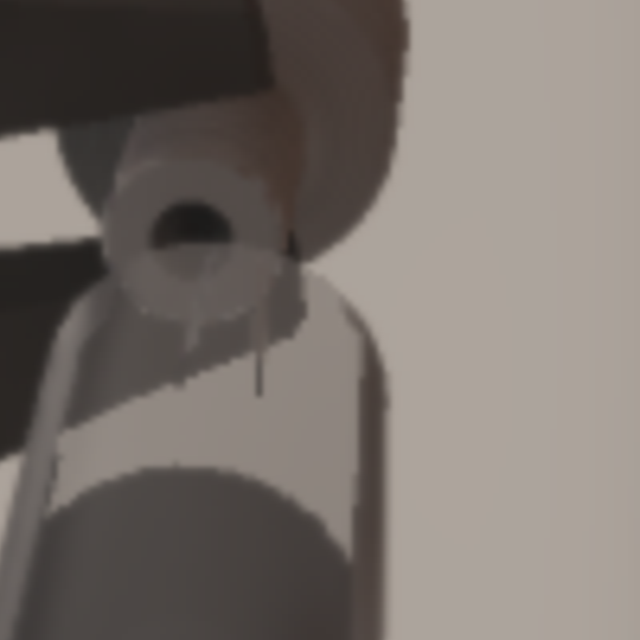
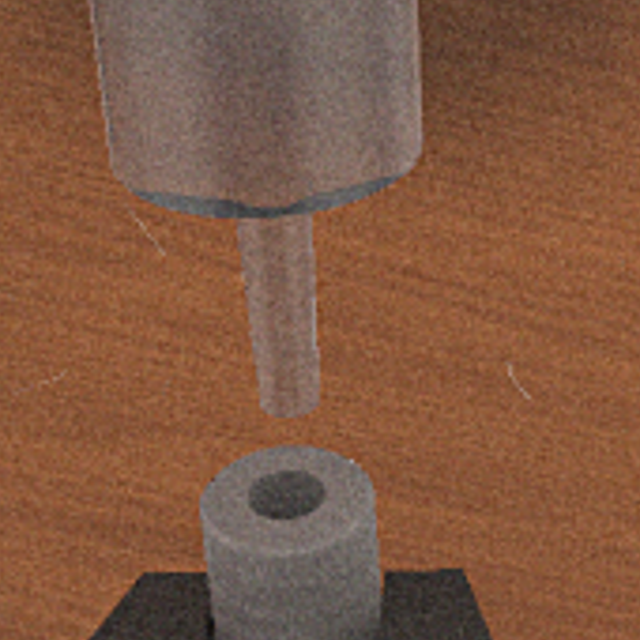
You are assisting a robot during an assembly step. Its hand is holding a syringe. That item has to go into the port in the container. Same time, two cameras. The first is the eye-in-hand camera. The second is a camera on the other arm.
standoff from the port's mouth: 5.4 mm
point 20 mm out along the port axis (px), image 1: [156, 369]
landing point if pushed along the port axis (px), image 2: [296, 466]
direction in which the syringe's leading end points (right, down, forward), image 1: [-0.06, -0.41, 0.91]
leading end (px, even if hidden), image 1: [234, 274]
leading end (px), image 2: [289, 401]
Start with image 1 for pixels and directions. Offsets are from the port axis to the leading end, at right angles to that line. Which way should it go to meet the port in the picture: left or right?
Left
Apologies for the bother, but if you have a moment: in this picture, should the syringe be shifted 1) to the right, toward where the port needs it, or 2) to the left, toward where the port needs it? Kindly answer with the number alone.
2
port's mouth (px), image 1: [192, 240]
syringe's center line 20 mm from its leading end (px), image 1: [215, 411]
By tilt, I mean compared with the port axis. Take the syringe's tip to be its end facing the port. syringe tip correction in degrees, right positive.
2
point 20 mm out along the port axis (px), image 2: [260, 235]
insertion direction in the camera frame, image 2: [0.02, 0.84, 0.54]
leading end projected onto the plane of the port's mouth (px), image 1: [242, 241]
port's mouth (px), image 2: [286, 494]
